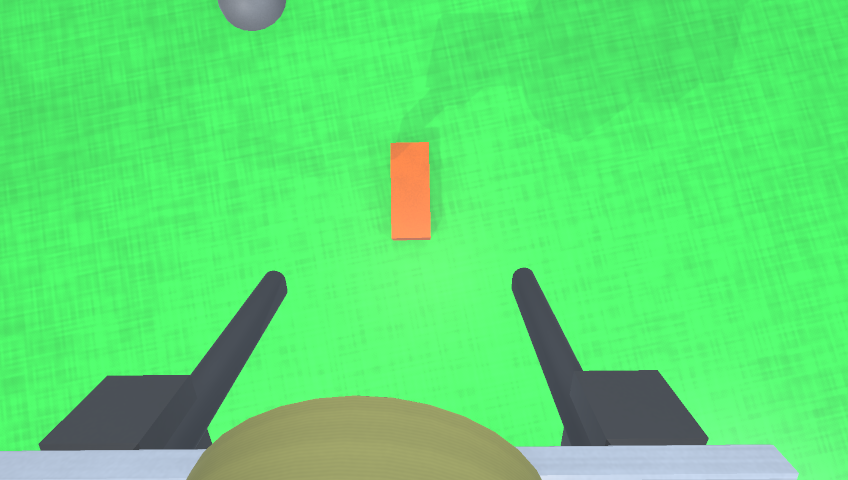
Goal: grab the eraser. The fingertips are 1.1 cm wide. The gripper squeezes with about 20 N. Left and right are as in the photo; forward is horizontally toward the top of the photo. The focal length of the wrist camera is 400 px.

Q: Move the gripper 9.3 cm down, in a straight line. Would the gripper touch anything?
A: Yes.

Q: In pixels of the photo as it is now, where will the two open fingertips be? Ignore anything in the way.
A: (343, 281) and (477, 280)
